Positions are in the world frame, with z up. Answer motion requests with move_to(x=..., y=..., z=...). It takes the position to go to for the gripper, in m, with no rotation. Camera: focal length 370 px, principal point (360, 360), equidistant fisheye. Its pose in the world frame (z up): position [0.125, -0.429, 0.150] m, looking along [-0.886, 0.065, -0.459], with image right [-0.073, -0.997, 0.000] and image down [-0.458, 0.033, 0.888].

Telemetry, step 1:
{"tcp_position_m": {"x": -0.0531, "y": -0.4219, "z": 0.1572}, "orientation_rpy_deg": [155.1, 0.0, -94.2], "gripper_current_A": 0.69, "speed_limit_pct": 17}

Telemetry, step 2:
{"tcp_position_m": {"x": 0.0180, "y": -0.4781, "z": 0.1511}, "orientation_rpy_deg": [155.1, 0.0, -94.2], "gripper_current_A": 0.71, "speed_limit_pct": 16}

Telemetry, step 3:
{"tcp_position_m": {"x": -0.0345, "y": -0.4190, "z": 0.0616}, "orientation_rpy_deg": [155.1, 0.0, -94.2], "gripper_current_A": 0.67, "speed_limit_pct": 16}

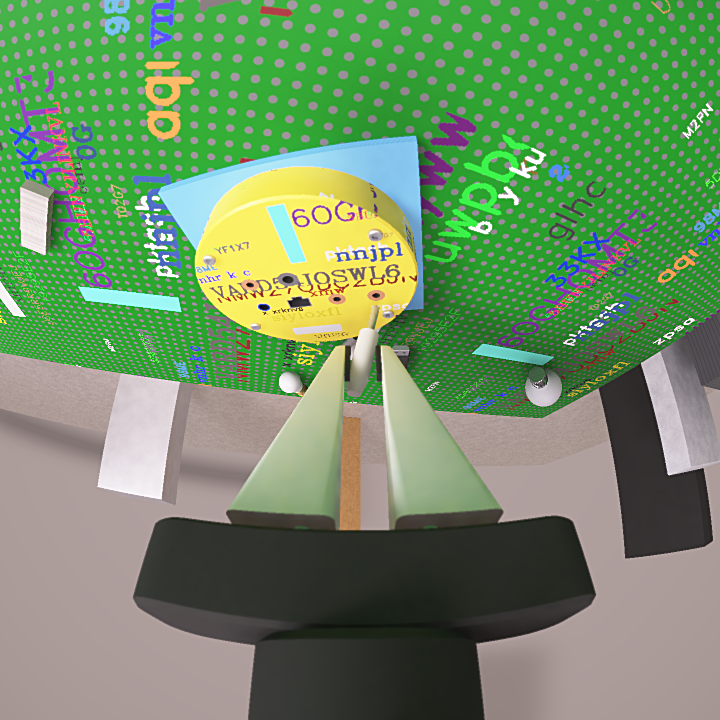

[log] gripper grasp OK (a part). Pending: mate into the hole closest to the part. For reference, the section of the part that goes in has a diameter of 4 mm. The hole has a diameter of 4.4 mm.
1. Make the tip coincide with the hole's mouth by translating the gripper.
move_to(x=-0.0345, y=-0.4191, z=0.0540)
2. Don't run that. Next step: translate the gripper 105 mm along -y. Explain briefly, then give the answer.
Now at {"x": -0.0345, "y": -0.4190, "z": 0.0616}
Move by {"x": 0.0000, "y": -0.1050, "z": 0.0000}
x: -0.0345 + 0.0000 = -0.0345
y: -0.4190 - 0.1050 = -0.5240
z: 0.0616 + 0.0000 = 0.0616
Final answer: move_to(x=-0.0345, y=-0.5240, z=0.0616)
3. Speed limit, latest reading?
16%
